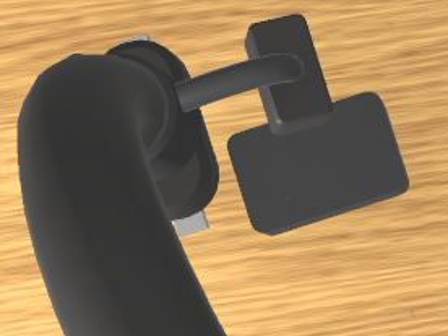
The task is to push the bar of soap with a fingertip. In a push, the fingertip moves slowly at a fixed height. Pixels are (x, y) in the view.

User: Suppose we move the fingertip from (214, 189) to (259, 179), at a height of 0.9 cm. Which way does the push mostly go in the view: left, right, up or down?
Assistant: right

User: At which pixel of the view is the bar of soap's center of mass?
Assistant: (319, 164)

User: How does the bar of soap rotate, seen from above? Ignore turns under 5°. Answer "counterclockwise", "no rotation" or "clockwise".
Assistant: no rotation
